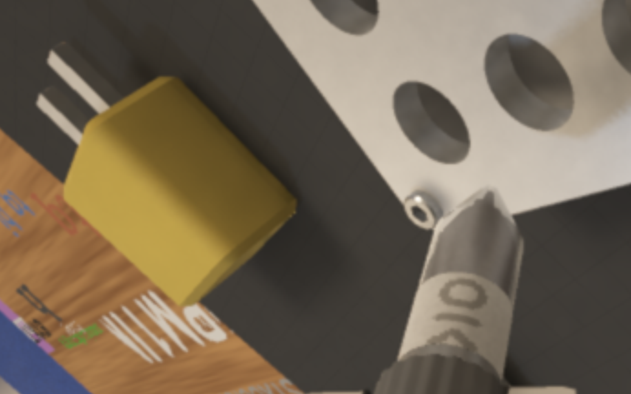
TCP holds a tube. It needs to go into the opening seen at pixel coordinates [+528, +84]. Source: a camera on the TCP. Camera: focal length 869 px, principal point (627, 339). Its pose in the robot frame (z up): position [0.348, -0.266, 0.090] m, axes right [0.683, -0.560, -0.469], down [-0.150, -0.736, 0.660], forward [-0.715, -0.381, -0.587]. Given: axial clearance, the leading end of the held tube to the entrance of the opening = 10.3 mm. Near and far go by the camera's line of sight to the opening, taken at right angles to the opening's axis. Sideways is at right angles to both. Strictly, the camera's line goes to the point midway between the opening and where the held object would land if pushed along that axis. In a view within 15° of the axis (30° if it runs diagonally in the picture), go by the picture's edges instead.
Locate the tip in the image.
(489, 194)
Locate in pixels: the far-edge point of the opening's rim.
(503, 109)
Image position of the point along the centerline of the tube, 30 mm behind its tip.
(453, 356)
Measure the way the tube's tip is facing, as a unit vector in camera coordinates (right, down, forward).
[0.02, -0.72, 0.70]
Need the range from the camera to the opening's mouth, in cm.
12.1 cm
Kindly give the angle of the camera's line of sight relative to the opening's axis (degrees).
46°
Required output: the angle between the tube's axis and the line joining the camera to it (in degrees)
38°
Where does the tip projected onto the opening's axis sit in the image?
(484, 124)
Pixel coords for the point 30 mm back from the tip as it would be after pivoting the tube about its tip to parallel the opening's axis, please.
(343, 340)
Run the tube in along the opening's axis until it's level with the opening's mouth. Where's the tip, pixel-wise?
(530, 153)
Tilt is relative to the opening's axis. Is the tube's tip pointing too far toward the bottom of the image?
No
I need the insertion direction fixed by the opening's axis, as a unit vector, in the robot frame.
[0.00, 0.00, -1.00]
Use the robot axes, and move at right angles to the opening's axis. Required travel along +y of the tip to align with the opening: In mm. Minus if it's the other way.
8.3
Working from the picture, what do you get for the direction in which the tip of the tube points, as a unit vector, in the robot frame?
[-0.37, 0.25, -0.89]
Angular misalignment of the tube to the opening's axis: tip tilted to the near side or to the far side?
far side
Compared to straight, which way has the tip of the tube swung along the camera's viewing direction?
Away from the camera
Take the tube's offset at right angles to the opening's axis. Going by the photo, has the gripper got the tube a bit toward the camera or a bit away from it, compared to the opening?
A bit away from the camera, 9.1 mm.
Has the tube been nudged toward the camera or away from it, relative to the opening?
Away from it
